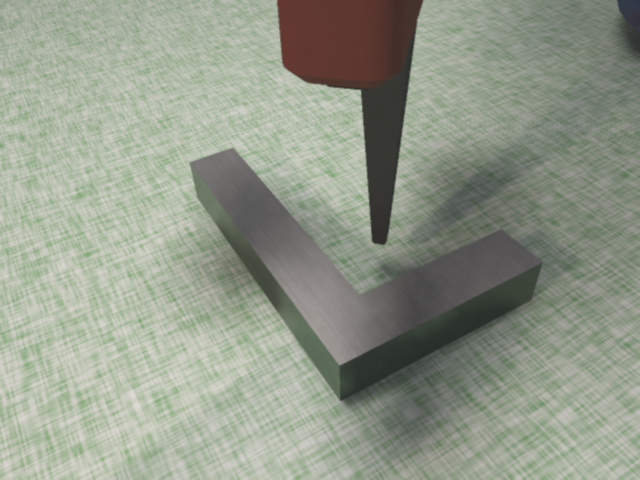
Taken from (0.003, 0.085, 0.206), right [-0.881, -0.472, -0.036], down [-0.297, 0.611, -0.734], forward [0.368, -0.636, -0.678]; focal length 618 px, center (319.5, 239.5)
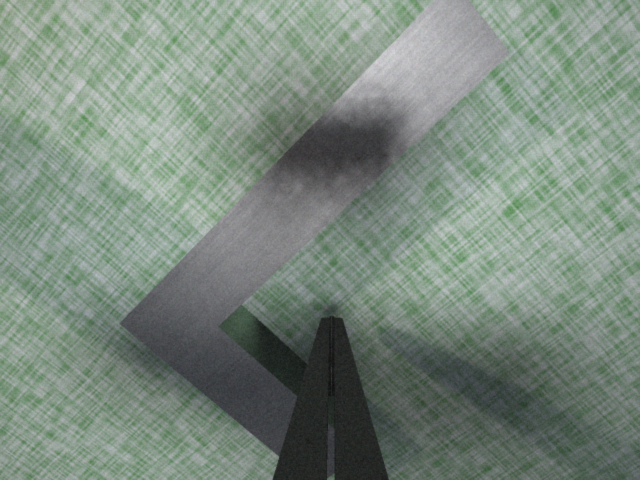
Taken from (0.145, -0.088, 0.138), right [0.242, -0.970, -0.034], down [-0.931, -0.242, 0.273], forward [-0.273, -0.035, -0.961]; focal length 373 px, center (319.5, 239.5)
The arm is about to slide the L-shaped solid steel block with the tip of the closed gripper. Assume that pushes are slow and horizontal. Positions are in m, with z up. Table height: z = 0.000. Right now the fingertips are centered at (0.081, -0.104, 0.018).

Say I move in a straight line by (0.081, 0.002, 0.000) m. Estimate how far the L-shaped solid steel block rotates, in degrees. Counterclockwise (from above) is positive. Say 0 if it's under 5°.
11

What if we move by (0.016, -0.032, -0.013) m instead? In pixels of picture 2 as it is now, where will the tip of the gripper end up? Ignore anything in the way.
(421, 290)

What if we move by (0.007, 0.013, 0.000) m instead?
(300, 298)

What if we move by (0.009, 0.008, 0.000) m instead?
(316, 296)

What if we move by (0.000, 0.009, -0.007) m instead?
(308, 308)

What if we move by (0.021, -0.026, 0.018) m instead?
(432, 313)
